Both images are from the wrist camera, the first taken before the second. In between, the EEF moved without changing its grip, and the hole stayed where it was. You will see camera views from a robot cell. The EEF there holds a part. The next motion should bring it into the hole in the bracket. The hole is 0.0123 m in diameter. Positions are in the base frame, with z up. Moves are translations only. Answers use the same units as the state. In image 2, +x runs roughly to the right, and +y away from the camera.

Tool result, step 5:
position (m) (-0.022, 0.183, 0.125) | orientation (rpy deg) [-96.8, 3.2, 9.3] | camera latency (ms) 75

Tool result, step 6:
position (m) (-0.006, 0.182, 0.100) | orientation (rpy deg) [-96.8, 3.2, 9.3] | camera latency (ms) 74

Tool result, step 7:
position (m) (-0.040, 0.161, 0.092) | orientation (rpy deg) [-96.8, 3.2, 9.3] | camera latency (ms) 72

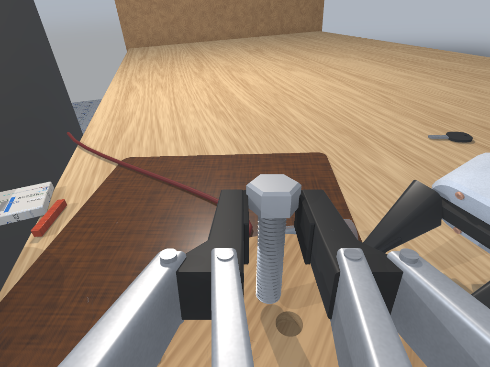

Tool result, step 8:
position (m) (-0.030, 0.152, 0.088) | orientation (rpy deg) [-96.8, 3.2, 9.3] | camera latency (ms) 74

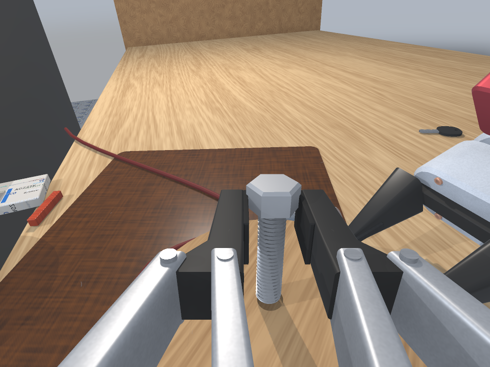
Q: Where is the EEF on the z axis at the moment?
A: 0.088
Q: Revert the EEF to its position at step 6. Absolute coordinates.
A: (-0.006, 0.182, 0.100)
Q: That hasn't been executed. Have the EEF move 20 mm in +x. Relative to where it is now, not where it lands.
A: (0.020, 0.000, 0.000)
